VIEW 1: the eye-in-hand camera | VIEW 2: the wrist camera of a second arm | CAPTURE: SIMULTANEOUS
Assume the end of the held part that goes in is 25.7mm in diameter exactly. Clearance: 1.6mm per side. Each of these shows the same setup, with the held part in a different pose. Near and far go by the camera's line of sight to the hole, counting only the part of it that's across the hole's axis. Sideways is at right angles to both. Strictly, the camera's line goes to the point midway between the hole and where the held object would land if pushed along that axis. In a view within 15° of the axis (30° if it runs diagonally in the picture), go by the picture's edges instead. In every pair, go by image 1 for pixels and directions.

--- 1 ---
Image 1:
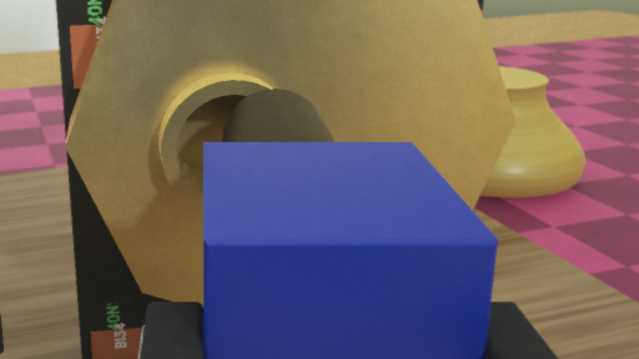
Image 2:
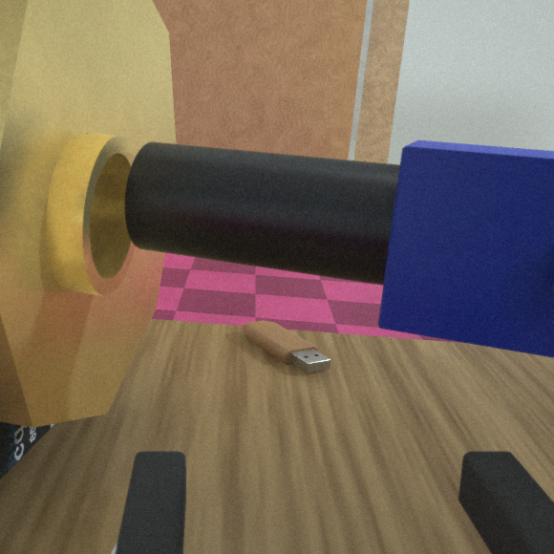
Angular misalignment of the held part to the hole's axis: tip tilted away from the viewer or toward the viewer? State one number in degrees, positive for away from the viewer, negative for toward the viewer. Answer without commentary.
+4
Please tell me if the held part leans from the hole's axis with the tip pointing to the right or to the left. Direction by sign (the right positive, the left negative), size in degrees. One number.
+6
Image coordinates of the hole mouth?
(232, 149)
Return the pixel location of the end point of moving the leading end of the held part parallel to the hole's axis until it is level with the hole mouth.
(269, 133)
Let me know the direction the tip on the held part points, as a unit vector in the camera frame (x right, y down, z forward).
[0.00, -0.26, 0.97]

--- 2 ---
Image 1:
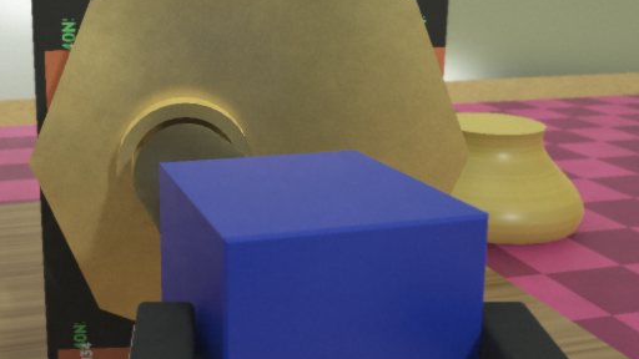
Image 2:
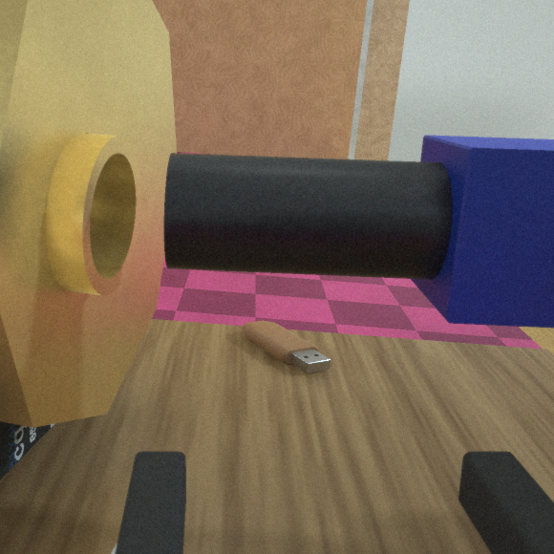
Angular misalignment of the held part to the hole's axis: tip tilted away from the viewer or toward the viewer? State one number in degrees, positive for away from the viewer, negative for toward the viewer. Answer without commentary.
+1
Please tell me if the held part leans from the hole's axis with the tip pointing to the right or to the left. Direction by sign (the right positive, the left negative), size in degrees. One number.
-11
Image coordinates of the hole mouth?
(185, 170)
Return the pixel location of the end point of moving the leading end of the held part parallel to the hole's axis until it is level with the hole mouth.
(182, 160)
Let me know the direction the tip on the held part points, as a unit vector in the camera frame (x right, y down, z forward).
[-0.25, -0.16, 0.96]

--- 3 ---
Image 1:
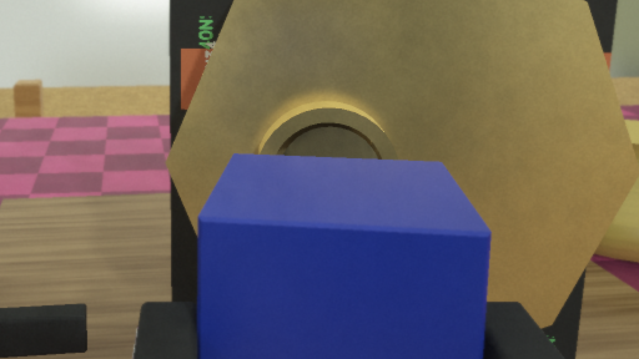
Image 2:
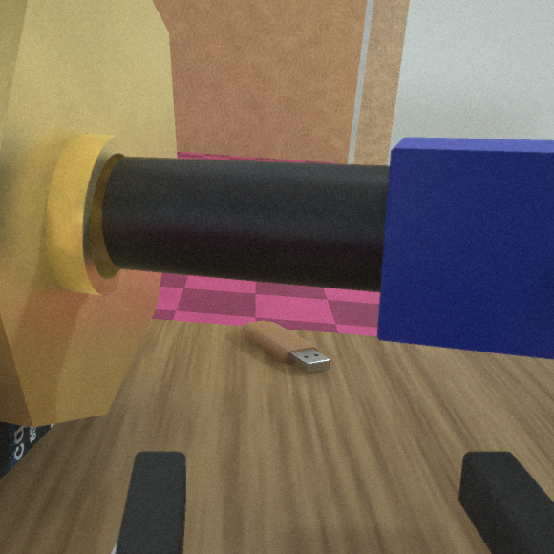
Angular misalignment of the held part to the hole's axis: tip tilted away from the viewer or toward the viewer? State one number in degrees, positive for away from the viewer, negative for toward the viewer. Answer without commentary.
+5
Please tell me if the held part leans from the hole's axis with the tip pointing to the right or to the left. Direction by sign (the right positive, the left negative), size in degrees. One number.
+4
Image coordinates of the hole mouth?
(327, 177)
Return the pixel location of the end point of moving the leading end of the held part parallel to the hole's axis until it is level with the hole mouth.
(328, 173)
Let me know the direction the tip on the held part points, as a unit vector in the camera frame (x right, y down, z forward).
[0.15, -0.15, 0.98]

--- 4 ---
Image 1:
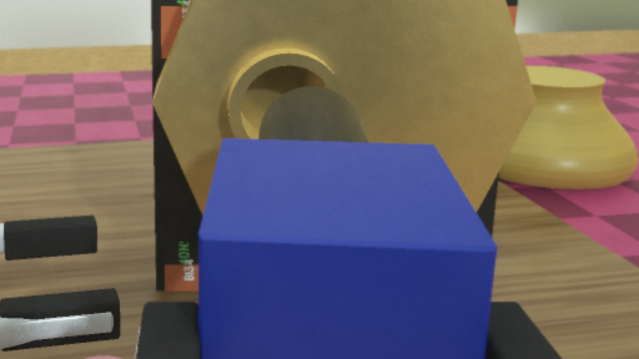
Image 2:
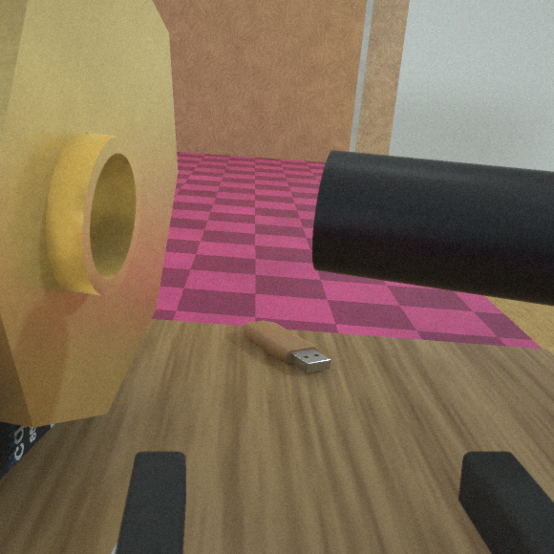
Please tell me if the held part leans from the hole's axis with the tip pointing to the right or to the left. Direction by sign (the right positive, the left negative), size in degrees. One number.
+5
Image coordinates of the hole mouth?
(287, 111)
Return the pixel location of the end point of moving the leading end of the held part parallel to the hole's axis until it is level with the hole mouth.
(289, 91)
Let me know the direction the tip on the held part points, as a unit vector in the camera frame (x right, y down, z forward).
[0.10, -0.27, 0.96]

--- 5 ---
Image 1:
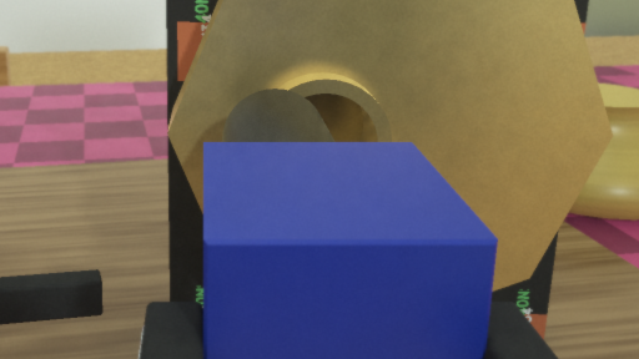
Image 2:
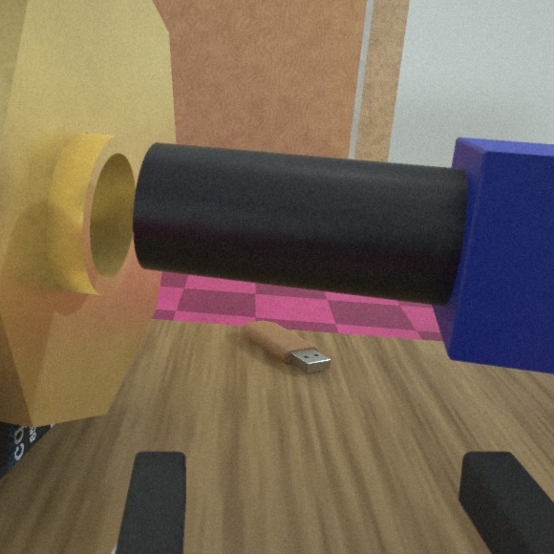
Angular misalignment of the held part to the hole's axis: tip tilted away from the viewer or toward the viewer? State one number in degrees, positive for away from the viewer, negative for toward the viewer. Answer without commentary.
0
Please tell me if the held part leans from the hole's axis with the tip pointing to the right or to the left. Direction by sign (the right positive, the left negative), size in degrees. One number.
-1
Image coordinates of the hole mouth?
(323, 145)
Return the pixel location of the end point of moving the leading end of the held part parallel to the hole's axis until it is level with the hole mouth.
(270, 123)
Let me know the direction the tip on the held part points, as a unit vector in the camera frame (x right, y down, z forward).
[0.00, -0.26, 0.97]

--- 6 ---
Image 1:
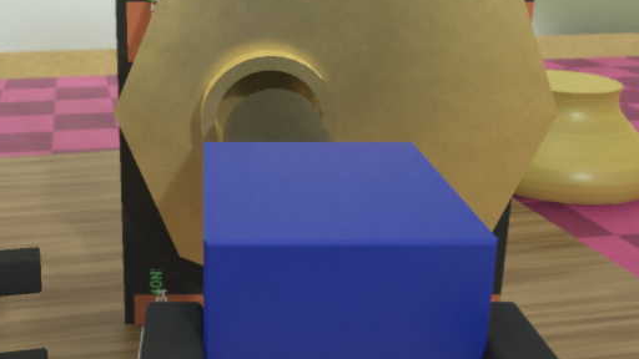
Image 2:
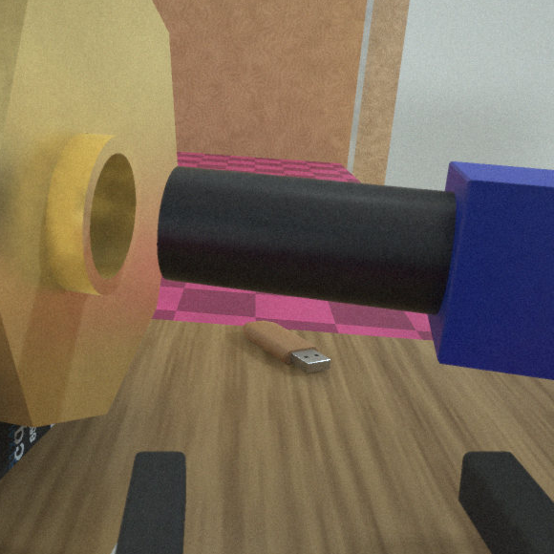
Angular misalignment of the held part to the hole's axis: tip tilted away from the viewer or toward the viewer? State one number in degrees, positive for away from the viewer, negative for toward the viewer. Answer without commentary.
0
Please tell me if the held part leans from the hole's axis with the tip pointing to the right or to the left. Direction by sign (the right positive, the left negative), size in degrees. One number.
0
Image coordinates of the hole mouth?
(269, 123)
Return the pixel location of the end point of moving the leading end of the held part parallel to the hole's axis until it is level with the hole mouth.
(269, 123)
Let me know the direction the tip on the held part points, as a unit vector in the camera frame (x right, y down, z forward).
[0.00, -0.26, 0.97]
